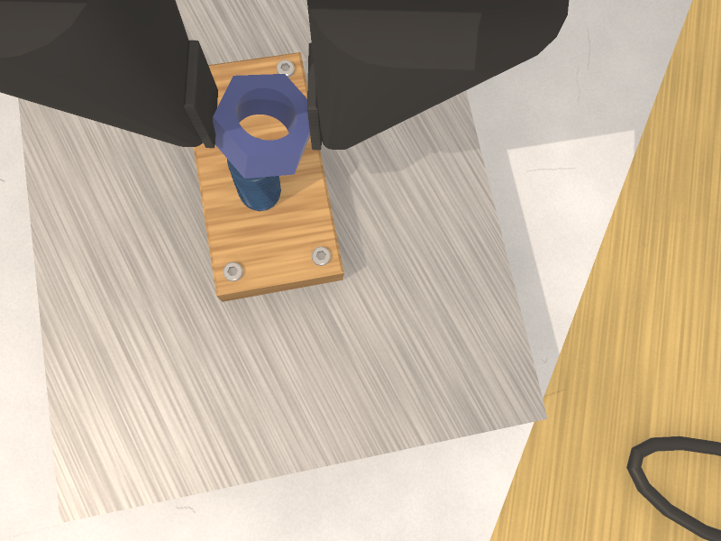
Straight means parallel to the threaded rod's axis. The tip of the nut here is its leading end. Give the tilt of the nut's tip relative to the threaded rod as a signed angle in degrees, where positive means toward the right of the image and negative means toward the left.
-11.0°
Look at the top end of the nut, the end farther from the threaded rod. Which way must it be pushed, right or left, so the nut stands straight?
Left
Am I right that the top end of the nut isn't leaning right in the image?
No
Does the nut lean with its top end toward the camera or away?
away
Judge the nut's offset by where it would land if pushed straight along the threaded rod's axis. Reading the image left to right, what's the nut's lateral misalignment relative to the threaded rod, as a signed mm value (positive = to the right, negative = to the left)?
+4 mm
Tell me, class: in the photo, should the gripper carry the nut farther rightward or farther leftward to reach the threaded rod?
It should carry it farther leftward.
